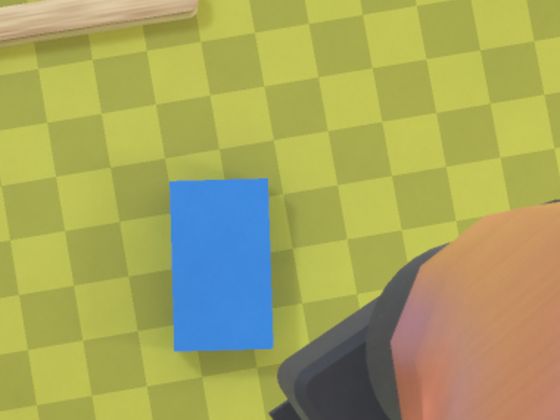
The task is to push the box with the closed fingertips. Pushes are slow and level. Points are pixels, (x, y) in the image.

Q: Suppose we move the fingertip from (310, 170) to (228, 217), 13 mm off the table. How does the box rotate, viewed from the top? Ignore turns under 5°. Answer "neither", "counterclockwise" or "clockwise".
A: counterclockwise
